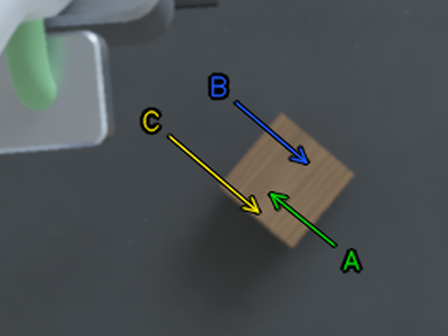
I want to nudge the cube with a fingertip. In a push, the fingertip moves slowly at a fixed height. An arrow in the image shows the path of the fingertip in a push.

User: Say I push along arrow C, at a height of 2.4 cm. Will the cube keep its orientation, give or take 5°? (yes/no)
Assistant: no
